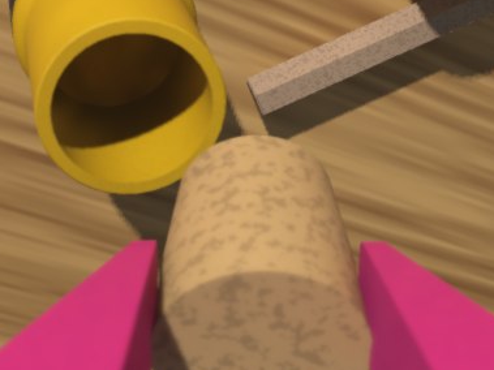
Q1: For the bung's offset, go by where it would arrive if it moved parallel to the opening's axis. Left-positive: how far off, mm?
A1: -14.7 mm
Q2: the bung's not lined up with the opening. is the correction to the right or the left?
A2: to the left
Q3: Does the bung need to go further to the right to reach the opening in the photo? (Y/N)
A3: N
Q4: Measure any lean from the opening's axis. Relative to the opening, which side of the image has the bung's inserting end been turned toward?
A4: Right
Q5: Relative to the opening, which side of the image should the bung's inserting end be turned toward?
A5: Left
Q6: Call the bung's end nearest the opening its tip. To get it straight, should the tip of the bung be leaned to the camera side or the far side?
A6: Lean it 4° to the far side.
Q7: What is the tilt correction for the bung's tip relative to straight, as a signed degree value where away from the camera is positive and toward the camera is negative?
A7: +4°
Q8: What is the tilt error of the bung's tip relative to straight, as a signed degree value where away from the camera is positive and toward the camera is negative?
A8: -4°
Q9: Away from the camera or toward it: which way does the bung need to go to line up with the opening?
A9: toward
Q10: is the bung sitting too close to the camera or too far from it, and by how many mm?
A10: too far from the camera, 11.8 mm
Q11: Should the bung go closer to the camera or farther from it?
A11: Closer
